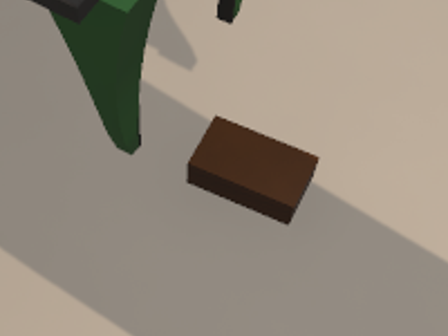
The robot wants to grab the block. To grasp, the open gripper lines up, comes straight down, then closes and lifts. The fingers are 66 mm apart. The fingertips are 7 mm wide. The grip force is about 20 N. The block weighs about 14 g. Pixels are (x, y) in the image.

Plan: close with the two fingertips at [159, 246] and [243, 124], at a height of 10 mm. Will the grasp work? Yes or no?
Yes
